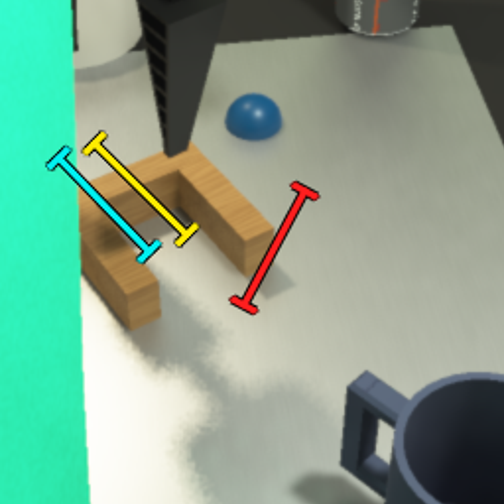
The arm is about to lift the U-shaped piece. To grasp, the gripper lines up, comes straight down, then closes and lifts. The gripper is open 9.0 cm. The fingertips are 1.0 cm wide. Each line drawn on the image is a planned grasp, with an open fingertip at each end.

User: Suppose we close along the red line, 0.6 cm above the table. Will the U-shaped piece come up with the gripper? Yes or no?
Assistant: No
